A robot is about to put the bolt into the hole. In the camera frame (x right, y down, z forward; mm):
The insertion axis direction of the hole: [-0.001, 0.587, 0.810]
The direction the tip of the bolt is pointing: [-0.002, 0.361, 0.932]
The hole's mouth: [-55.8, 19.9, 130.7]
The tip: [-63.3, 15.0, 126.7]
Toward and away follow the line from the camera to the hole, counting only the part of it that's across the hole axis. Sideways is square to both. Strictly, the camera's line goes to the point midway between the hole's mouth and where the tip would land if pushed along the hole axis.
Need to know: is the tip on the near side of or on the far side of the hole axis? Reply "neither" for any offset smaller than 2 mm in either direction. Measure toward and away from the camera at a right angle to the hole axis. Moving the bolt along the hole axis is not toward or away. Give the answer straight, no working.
Far side

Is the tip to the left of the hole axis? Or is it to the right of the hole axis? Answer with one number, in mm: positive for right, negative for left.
-4.3

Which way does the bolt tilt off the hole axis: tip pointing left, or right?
Right

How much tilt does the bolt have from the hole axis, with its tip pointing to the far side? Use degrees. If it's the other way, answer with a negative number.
11
